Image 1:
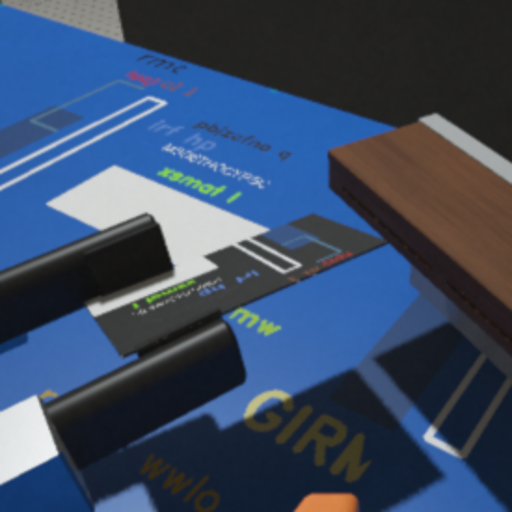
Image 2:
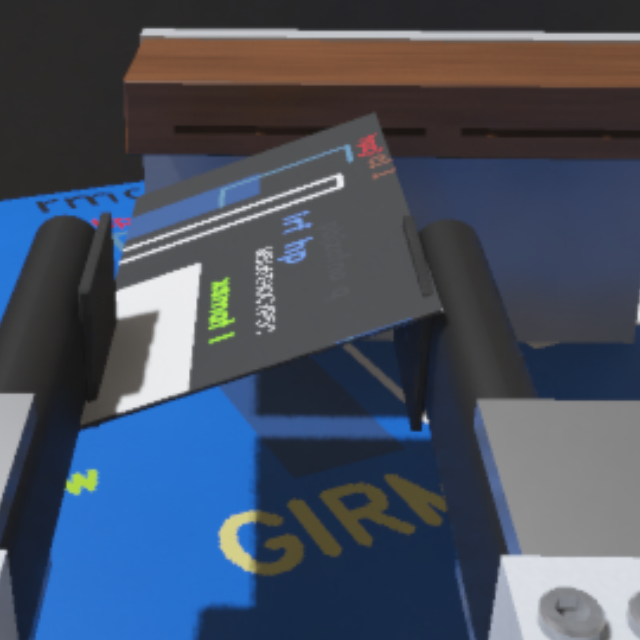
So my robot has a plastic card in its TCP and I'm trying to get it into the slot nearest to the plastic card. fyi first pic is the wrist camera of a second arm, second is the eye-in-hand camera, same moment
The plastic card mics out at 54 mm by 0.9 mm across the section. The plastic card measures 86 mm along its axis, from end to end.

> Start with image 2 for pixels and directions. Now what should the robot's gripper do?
Turn the plastic card 21 deg clockwise, as seen from its rear end. Move the plastic card 10.1 mm right and 2.7 mm toward the camera. Then slide it straight in.

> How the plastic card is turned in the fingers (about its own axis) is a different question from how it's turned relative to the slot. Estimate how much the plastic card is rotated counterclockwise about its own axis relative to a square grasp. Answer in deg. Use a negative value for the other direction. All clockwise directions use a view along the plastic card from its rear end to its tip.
21

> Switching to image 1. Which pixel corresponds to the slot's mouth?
(384, 225)

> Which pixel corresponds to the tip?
(348, 226)

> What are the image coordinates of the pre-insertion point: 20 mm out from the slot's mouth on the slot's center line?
(333, 245)

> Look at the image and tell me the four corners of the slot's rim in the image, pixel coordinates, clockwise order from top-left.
(343, 186), (431, 266), (431, 270), (343, 191)

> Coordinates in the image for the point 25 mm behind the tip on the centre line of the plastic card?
(284, 252)

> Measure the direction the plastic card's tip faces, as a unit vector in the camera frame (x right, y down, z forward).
[0.82, -0.34, 0.46]

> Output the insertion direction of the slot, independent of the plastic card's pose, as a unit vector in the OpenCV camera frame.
[0.83, -0.31, 0.47]

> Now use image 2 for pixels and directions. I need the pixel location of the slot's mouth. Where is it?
(300, 130)

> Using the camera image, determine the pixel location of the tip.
(254, 156)

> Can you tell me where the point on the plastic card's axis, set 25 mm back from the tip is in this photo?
(255, 202)

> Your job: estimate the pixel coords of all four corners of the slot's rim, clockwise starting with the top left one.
(176, 125), (424, 127), (424, 136), (176, 133)

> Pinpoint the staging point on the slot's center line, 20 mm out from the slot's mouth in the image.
(303, 159)

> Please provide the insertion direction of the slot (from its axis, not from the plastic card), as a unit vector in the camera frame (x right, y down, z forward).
[0.01, -0.36, 0.93]

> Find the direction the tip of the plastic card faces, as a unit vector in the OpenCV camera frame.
[0.00, -0.39, 0.92]

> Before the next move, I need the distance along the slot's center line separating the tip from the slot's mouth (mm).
8.4

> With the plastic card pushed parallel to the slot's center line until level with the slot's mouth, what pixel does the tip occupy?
(254, 144)

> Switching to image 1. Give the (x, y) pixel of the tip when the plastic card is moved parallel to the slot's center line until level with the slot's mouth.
(368, 219)

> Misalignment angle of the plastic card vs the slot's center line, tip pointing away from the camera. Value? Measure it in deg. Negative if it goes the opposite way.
-1
